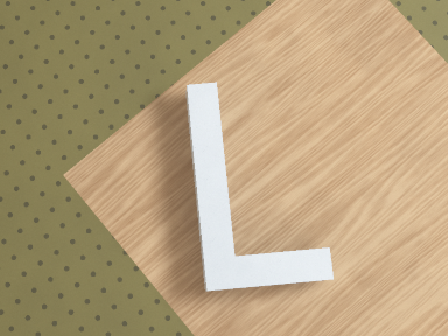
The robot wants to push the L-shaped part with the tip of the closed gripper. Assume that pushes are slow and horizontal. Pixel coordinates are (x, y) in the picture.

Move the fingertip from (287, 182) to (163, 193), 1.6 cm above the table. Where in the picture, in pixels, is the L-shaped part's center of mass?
(232, 211)

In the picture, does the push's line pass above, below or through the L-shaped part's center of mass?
Above it

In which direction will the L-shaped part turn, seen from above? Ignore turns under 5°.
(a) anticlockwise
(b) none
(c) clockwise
a
